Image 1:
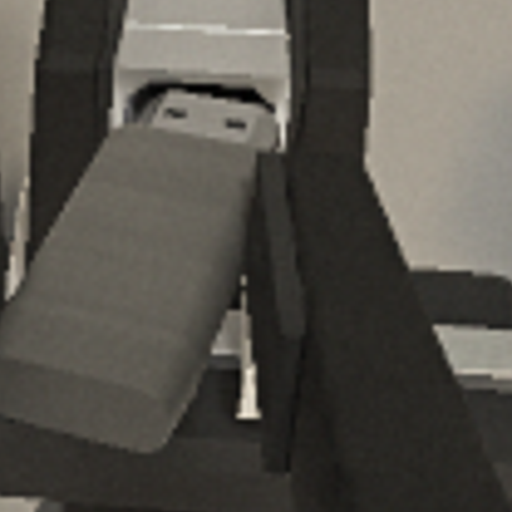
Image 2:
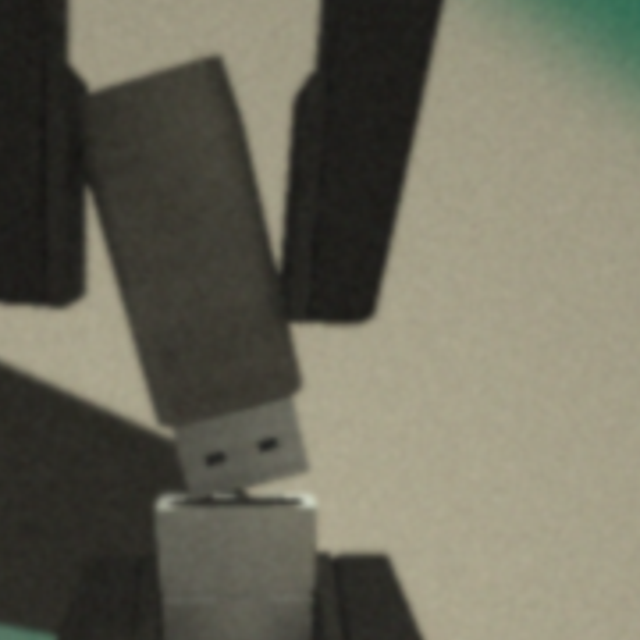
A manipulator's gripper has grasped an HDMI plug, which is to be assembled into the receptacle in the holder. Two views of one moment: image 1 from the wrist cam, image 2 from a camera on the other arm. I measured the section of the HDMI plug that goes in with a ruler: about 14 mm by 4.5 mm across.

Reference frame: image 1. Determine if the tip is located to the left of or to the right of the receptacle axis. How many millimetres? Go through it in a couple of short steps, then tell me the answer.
Tip at [215, 115], receptacle at [199, 110]
Gap along the axis ≈ 2.1 mm
Pushed straight in, it lands at [215, 105]
Its miss has a component of 16.3 px to the right
Scale that way ≈ 9.6 px/mm
Offset = 16.3 / 9.6 = 1.7 mm
Final answer: Right, 1.7 mm

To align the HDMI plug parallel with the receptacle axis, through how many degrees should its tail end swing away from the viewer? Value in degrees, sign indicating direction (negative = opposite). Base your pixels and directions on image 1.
-5

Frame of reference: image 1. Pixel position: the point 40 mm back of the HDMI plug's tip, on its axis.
[83, 379]

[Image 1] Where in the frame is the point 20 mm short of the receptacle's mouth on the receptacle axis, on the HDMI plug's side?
[192, 214]

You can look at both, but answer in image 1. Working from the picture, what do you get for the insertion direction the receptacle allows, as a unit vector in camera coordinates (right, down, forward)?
[0.11, -0.55, 0.83]

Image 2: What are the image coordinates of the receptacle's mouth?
[236, 501]

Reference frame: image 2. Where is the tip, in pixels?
[250, 482]

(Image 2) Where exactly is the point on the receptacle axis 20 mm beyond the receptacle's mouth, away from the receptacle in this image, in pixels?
[233, 323]

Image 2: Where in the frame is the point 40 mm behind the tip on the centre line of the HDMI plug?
[154, 112]

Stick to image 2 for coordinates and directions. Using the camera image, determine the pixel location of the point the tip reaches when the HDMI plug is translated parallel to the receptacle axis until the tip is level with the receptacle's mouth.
[250, 500]
